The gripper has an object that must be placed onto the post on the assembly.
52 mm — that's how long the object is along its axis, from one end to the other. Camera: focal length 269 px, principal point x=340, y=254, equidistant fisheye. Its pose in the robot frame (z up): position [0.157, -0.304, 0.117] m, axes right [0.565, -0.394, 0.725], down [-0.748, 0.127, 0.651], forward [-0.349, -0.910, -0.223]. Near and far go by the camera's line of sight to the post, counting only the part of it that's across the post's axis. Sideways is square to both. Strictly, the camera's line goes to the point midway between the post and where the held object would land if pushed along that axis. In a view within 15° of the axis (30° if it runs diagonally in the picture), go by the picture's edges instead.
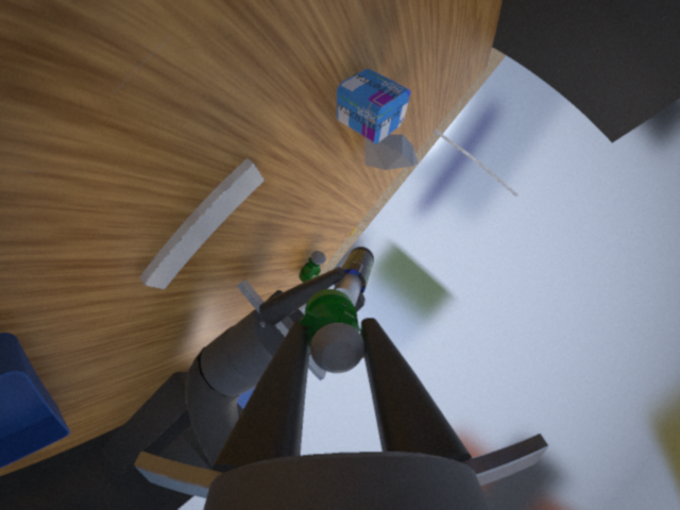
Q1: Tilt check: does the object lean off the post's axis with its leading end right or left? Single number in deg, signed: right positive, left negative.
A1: -13
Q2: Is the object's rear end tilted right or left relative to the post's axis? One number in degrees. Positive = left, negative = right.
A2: -13
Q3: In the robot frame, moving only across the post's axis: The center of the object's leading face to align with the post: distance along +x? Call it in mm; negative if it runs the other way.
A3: -5.6
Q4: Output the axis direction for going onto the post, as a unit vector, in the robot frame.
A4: [0.00, -0.97, -0.24]
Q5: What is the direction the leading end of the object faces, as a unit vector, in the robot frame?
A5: [-0.31, -0.87, -0.38]
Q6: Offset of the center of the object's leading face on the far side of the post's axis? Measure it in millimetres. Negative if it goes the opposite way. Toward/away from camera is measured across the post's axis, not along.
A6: -6.6
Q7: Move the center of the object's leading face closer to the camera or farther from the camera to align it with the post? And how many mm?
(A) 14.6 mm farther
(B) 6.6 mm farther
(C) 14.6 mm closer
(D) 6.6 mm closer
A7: B
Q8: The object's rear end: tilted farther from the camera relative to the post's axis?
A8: no
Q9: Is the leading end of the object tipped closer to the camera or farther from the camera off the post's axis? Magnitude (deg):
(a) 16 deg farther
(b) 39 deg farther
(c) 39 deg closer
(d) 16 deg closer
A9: a
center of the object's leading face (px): x=329, y=312
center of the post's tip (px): x=342, y=300
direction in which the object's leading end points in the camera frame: [-0.11, -0.12, 0.99]
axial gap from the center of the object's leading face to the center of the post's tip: 31.3 mm
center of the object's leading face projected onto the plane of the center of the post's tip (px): x=340, y=290
